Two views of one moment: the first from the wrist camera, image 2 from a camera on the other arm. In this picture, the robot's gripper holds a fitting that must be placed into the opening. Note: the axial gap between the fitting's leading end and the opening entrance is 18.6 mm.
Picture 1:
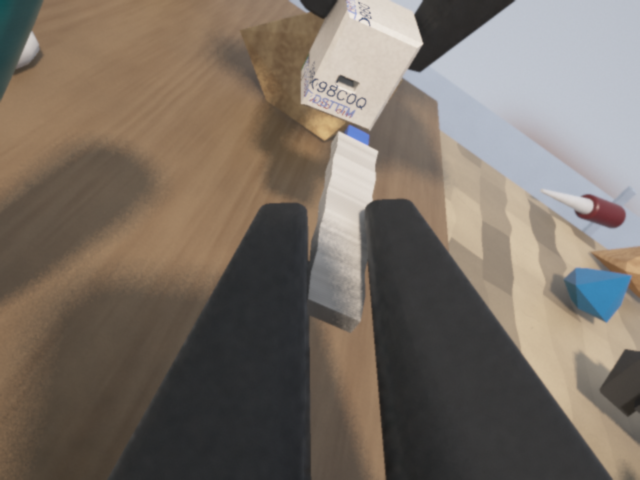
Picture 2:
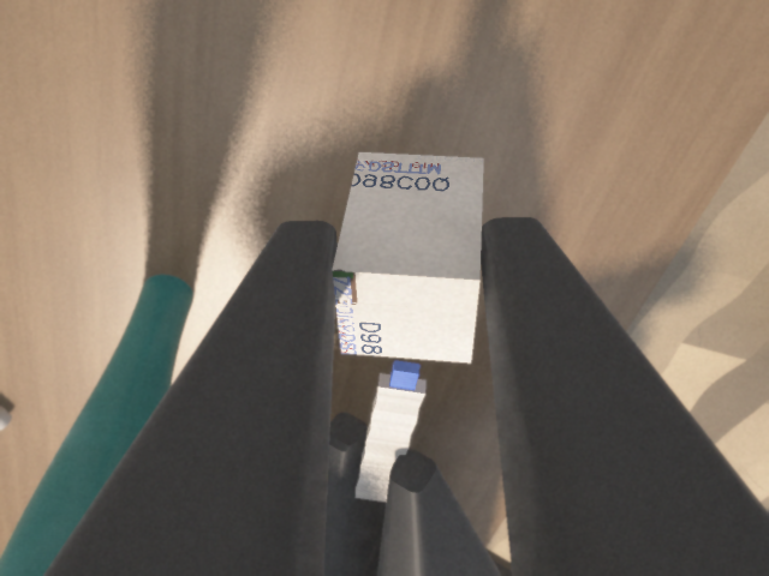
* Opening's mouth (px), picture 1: [346, 84]
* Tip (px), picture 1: [356, 134]
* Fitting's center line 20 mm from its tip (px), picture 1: [347, 198]
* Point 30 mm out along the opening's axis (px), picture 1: [355, 174]
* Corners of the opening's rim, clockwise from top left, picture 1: [339, 75], [359, 83], [354, 93], [334, 85]
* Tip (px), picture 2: [406, 367]
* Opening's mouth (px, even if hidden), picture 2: [402, 283]
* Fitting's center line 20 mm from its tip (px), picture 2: [389, 431]
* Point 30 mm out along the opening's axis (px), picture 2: [403, 402]
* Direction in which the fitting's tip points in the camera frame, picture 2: [0.13, -0.67, -0.73]
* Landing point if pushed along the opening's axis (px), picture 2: [406, 288]
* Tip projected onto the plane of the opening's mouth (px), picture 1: [351, 82]

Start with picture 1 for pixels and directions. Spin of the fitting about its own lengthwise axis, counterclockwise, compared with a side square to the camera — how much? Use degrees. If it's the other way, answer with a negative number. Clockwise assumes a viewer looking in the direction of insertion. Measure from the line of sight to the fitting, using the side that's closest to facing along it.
-21

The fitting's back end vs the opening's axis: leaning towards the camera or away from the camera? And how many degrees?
5 degrees towards

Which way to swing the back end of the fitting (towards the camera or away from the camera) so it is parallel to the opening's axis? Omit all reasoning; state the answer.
Away

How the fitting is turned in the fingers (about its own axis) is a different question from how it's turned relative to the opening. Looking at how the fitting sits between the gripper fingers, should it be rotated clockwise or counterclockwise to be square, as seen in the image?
Counterclockwise

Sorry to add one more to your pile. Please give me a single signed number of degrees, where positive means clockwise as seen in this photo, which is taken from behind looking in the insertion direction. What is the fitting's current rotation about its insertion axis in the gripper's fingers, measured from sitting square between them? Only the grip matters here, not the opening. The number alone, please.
28

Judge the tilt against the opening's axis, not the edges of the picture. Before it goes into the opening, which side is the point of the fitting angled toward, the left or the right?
It's angled toward the right.
